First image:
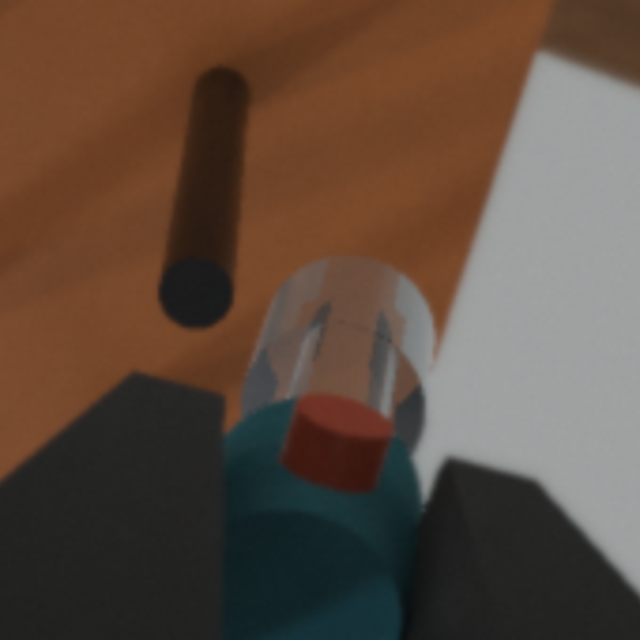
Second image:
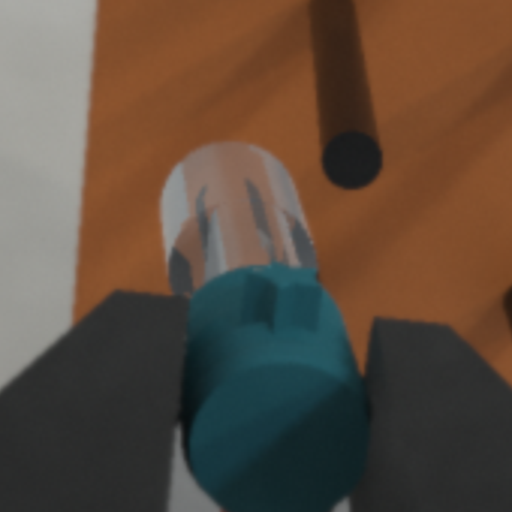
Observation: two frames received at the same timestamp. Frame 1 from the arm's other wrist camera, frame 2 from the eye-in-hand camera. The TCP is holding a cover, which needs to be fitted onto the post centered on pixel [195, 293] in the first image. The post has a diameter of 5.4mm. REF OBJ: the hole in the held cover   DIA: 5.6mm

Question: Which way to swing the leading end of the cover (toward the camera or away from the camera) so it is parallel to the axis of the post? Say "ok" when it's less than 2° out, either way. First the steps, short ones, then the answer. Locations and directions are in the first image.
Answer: If it were straight, the cover would be seen about 19° from end-on
It's seen about 18° from end-on
Its rear end leans 19 - 18 = 1° toward the camera, so its leading end points away from the camera
=> ok
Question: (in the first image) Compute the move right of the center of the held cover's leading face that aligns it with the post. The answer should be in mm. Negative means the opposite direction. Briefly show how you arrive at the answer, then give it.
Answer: Leading end at [349, 336], post at [195, 293]
Gap along the axis ≈ 8.2 mm
Pushed straight on, it lands at [347, 298]
Its miss has a component of 151.3 px right
Scale that way ≈ 14.05 px/mm
Offset = 151.3 / 14.05 = 10.8 mm
=> -10.8
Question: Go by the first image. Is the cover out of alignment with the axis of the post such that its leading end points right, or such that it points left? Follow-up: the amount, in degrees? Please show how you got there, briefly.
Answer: Leading end at [349, 336]
30 mm back along its center line: [313, 499]
If it were straight, that would be at [360, 510]
The difference has a component of 47.6 px left
At about 17.8 px/mm, that's 47.6 / 17.8 = 2.7 mm
Its rear end leans asin(2.7 / 30) = 5° that way, so its leading end points right
=> Right, 5°
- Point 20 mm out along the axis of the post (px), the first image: [183, 391]
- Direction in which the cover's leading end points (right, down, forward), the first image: [0.09, -0.35, 0.93]
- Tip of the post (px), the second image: [352, 160]
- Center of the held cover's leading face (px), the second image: [229, 206]
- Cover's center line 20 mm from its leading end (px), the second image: [247, 293]
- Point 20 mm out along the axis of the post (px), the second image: [362, 236]
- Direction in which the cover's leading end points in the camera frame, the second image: [-0.09, -0.39, 0.92]
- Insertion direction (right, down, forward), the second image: [0.00, -0.38, 0.92]
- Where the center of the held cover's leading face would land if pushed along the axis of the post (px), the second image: [231, 176]
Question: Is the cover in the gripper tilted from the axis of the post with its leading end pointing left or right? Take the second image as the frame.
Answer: Left
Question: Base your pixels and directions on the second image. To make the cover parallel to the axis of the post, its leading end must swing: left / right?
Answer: Right
